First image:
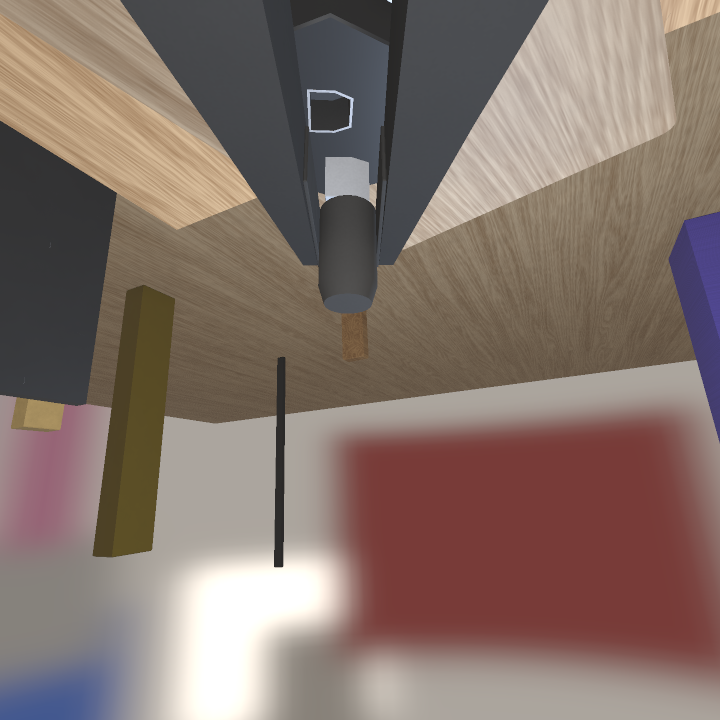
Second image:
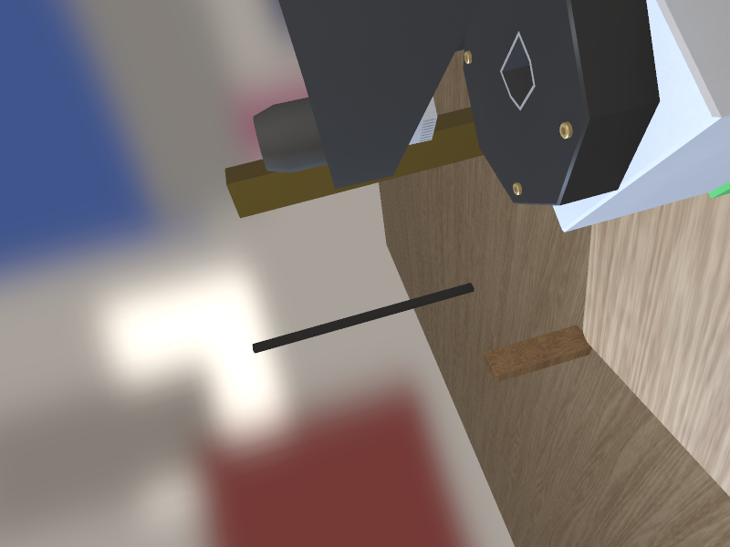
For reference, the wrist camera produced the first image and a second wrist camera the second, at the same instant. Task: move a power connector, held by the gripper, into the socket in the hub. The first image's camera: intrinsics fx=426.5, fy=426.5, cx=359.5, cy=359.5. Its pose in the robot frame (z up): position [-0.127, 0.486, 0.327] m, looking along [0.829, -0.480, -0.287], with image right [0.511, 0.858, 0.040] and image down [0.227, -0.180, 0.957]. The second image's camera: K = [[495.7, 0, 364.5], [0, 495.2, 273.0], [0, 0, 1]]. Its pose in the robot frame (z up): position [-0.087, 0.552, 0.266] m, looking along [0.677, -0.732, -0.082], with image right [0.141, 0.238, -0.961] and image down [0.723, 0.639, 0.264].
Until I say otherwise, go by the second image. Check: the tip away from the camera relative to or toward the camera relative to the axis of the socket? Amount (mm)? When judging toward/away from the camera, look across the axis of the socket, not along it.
Toward, 6.0 mm

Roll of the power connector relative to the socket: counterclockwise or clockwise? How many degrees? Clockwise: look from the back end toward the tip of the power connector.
Counterclockwise, 4°

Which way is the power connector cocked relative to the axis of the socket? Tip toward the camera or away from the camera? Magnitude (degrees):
Toward, 1°

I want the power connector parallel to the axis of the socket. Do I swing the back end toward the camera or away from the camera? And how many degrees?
Toward, 1°

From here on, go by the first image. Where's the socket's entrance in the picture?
(330, 112)

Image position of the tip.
(347, 174)

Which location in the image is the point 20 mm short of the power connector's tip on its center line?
(347, 225)

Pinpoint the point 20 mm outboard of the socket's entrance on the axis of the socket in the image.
(331, 157)

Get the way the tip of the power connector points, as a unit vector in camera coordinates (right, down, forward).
[-0.01, -0.96, 0.29]

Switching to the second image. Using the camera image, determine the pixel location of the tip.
(428, 107)

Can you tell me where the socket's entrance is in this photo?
(518, 75)

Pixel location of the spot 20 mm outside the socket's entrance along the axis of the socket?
(454, 91)

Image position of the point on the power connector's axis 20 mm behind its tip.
(358, 122)

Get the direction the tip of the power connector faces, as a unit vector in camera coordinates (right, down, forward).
[0.97, -0.23, 0.08]

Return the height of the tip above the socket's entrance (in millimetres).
30.2 mm

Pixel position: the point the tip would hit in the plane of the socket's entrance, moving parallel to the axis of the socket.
(528, 82)

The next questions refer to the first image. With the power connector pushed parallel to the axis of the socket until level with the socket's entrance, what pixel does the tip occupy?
(345, 103)
